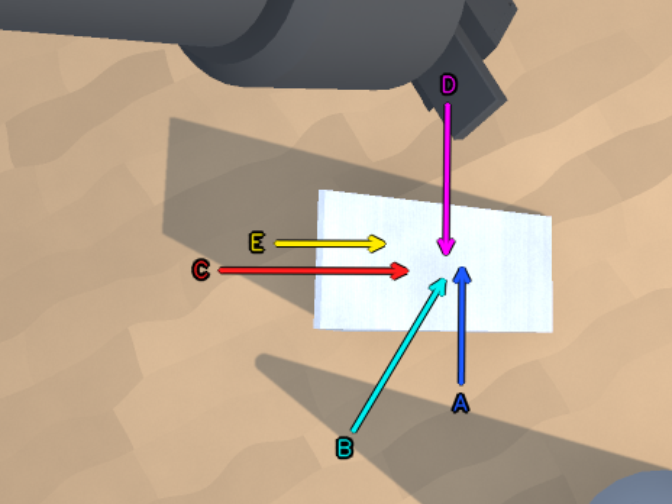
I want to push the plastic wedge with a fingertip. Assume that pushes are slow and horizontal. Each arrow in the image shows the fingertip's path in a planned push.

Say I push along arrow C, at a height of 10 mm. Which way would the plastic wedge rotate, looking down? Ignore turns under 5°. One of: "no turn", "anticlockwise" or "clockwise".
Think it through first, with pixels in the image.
The push goes from [220, 270] to [405, 271].
In the image, it goes mostly right.
The center of mass is at [414, 269].
The push's line passes through the center of mass.
Pushing right, through the center of mass, slides it with almost no turn.
Answer: no turn
